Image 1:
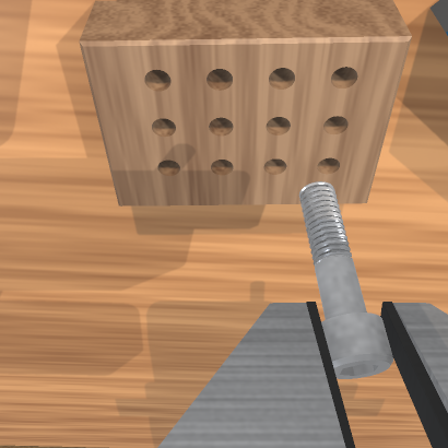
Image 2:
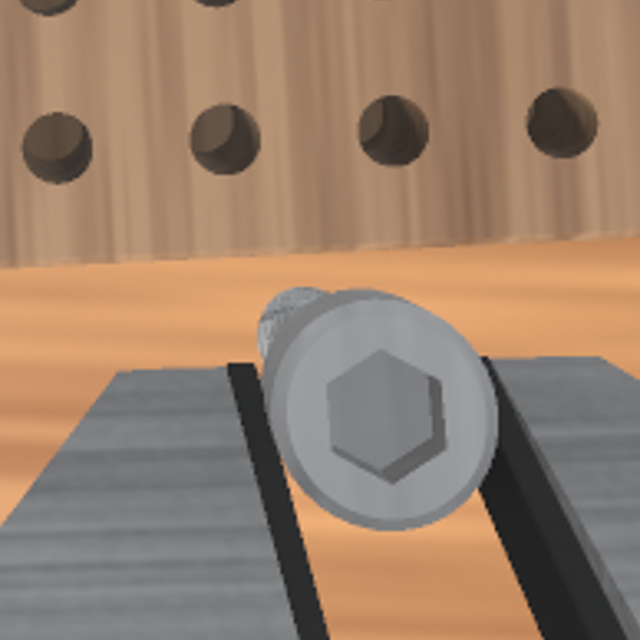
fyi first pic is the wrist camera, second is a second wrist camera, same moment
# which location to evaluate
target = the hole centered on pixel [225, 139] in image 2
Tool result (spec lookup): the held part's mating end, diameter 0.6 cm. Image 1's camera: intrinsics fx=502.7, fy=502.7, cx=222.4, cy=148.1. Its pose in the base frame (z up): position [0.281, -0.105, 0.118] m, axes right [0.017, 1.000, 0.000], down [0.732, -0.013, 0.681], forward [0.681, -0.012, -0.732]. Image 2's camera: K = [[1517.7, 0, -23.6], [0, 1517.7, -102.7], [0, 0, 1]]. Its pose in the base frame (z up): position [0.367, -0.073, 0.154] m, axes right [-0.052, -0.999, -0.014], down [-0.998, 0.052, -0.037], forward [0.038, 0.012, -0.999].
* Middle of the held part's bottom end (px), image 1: [316, 191]
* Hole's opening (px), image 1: [281, 78]
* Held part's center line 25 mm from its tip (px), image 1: [352, 344]
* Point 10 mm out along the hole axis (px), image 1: [285, 105]
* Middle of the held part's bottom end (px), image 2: [306, 336]
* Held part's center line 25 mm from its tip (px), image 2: [373, 403]
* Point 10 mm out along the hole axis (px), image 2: [243, 155]
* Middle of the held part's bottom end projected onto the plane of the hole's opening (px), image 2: [209, 216]
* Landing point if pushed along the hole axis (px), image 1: [291, 54]
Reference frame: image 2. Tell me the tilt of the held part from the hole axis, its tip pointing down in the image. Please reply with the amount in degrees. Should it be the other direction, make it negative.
+7
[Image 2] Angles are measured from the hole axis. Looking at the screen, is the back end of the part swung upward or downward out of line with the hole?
upward
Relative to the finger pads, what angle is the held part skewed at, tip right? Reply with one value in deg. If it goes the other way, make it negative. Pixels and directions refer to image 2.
+4
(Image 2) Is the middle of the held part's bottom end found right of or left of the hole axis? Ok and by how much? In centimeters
Left, 0.14 cm
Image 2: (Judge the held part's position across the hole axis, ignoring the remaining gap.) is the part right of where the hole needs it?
no
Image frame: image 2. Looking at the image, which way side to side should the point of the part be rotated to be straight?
Left
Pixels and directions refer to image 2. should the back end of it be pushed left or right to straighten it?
right
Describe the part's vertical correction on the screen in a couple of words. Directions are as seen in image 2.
Move it up
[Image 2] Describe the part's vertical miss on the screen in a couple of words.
Too far down
